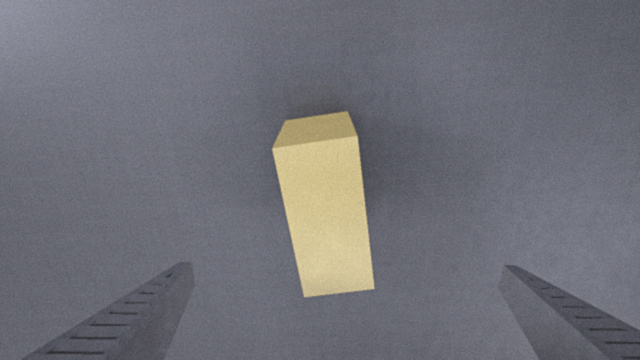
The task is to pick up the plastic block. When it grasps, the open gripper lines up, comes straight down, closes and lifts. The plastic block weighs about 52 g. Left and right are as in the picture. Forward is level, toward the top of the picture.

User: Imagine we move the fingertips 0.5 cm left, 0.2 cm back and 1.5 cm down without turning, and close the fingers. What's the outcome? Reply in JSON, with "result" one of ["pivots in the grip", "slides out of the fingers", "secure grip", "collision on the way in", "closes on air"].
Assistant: {"result": "secure grip"}

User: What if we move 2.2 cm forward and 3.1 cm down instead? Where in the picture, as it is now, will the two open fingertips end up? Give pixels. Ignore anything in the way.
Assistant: [213, 180] and [474, 183]

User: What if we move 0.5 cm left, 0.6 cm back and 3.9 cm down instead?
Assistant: [214, 230] and [444, 232]

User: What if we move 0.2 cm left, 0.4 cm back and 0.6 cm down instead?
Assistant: [194, 270] and [484, 273]

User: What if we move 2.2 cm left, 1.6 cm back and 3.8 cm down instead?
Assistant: [181, 248] and [406, 250]

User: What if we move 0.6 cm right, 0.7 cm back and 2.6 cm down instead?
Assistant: [231, 249] and [480, 251]
